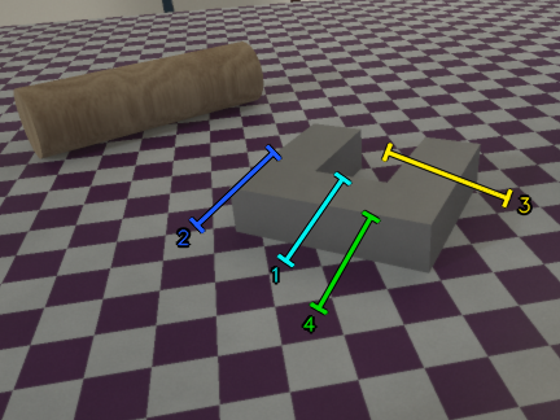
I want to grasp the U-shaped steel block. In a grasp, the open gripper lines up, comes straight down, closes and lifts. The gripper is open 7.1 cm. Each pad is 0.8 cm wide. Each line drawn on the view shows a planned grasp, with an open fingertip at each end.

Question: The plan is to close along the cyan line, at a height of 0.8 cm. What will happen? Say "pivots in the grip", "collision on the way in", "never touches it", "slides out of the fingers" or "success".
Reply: collision on the way in
